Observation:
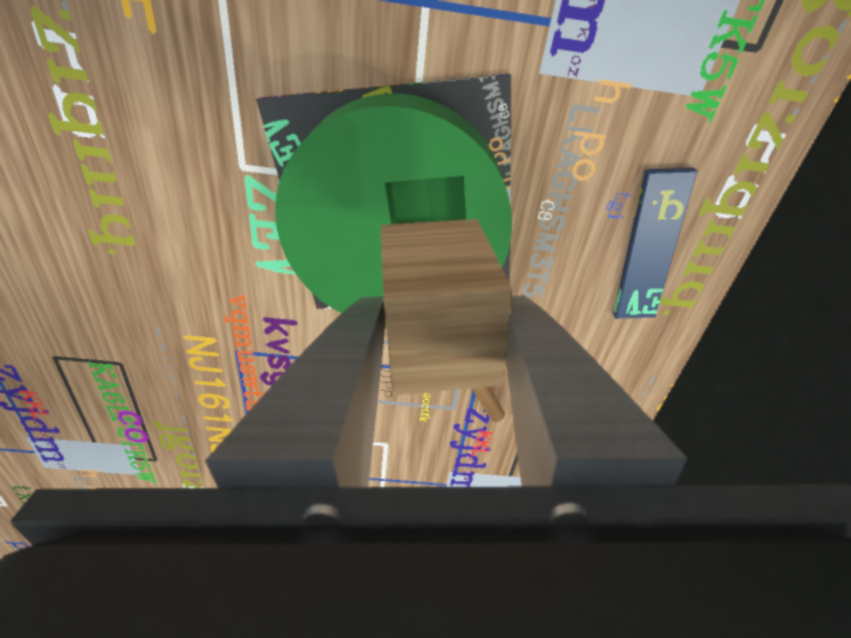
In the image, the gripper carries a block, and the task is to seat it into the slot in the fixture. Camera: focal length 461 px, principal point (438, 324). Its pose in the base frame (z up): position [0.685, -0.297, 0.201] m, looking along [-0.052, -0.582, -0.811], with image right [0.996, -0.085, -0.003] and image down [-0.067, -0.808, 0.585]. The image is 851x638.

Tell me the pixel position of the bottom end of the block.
(430, 265)
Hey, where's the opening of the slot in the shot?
(428, 216)
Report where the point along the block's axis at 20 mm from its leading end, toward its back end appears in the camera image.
(437, 297)
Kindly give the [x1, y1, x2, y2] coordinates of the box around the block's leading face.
[380, 218, 477, 307]
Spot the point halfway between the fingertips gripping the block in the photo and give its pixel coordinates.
(443, 303)
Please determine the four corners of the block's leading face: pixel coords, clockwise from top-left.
(380, 224), (477, 218), (474, 301), (388, 307)
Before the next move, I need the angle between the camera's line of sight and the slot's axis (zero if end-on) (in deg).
22.7
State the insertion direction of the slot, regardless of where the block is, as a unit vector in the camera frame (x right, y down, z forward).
[0.00, -0.58, 0.81]
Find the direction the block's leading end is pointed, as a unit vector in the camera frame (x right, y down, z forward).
[-0.12, -0.56, 0.82]
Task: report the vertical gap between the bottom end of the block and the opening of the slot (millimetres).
42.3
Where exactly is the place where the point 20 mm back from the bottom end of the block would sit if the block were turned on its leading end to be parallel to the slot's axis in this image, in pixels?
(429, 299)
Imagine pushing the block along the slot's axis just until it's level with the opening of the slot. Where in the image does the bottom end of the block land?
(432, 213)
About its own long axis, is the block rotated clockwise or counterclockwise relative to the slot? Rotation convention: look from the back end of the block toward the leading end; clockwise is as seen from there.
Clockwise
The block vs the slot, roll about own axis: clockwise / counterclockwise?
Clockwise
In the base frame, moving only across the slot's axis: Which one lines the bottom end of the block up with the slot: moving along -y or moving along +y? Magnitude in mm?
1.0 mm -y
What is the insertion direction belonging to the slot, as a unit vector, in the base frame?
[0.00, 0.00, -1.00]
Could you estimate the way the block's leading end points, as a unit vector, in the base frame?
[-0.12, -0.01, -0.99]
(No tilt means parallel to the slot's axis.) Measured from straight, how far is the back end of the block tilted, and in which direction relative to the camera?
1.8°, toward the camera
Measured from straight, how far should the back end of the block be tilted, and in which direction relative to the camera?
1.8°, away from the camera
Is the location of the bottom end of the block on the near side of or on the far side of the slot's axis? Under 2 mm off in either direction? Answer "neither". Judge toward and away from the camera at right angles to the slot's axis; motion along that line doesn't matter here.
neither
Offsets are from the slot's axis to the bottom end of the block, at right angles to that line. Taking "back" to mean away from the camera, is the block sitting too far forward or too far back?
too far forward
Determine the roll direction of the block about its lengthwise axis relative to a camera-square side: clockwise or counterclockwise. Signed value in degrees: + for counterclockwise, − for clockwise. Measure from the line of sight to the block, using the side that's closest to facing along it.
-10.2
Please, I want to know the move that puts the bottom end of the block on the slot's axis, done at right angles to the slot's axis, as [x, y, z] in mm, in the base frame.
[-1.8, -1.0, 0.0]
